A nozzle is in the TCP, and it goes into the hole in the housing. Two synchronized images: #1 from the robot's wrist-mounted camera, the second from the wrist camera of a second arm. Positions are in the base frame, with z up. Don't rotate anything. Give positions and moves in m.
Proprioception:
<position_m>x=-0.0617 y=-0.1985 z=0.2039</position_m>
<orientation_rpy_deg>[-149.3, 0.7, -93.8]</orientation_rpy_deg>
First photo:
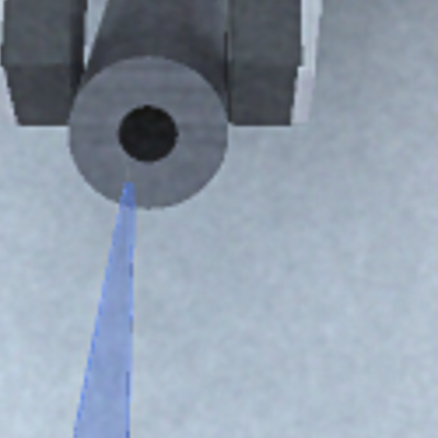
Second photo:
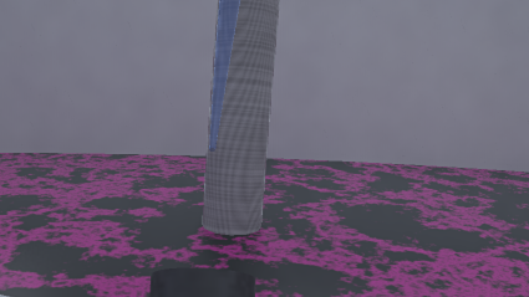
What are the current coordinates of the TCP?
x=-0.0617 y=-0.1985 z=0.2039
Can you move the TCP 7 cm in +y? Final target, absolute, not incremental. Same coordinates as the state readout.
x=-0.0617 y=-0.1285 z=0.2039
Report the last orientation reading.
[-149.3, 0.7, -93.8]
